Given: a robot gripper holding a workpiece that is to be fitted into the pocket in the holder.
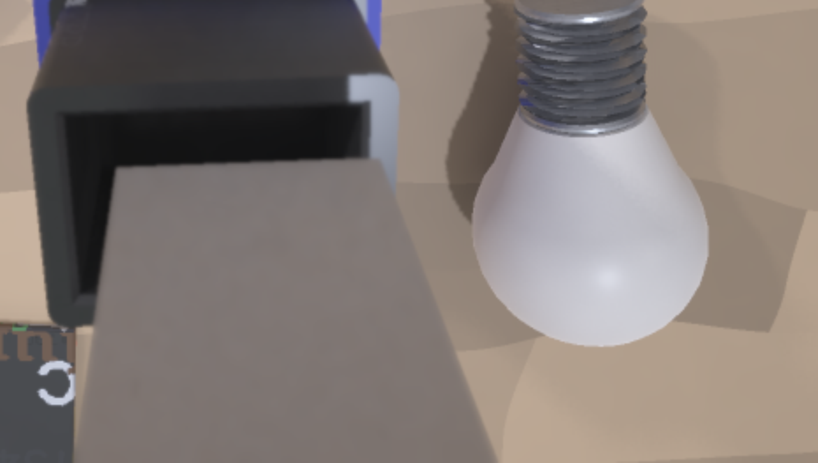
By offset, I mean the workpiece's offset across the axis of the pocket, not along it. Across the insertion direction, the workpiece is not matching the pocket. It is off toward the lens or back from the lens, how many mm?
Toward the lens, 3.5 mm.

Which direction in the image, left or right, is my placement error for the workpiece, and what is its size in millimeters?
Right, 3.4 mm
